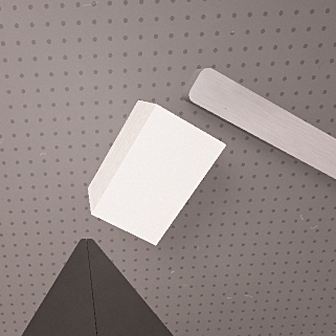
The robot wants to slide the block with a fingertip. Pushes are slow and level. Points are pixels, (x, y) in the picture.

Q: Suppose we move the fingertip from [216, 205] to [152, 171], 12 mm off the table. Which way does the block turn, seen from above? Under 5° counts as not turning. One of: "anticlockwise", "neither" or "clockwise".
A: neither
